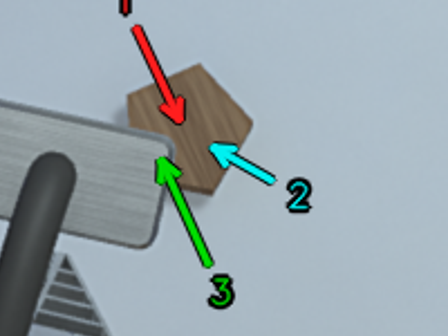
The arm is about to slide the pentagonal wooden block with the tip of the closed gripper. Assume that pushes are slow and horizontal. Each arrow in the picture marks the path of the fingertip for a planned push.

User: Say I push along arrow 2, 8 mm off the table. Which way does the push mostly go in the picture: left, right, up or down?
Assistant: left

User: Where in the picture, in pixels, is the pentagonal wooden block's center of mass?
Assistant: [185, 132]

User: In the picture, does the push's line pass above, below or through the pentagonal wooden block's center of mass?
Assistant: Through it

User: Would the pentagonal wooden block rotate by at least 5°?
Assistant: No
